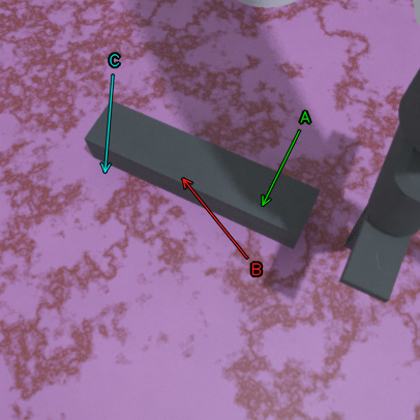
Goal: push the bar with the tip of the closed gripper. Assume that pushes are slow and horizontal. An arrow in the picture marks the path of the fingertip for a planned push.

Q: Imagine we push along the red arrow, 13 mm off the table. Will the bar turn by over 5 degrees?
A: No.
